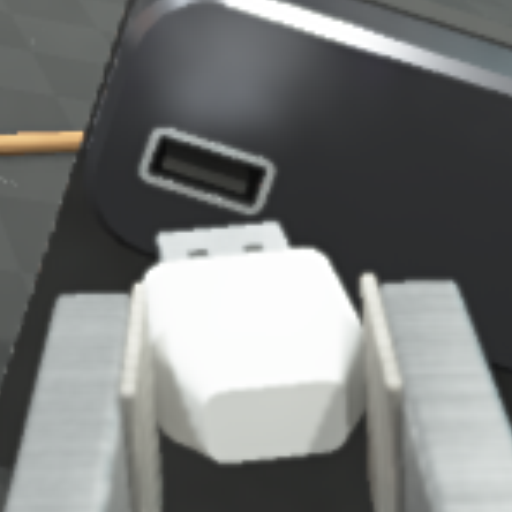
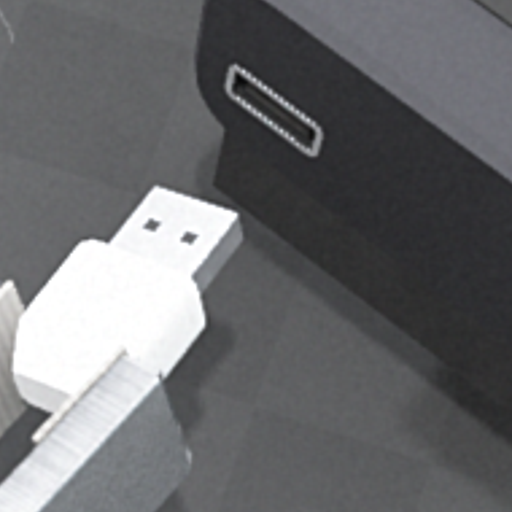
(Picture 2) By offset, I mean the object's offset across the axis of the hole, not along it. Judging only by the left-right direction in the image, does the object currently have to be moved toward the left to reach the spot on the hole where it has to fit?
Yes
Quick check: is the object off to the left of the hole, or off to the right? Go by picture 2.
It's off to the right.
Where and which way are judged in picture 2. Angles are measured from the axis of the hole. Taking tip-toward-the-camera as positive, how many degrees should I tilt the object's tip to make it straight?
7 degrees
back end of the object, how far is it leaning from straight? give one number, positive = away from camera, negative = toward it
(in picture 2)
-7°
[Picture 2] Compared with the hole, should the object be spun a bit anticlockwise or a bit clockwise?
clockwise
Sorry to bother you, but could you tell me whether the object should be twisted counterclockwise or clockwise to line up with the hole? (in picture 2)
Clockwise
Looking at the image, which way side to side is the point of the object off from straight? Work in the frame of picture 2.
Left
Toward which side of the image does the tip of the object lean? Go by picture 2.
Left
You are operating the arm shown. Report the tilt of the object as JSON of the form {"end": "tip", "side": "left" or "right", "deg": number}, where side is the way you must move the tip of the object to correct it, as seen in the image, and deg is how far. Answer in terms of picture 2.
{"end": "tip", "side": "right", "deg": 4}
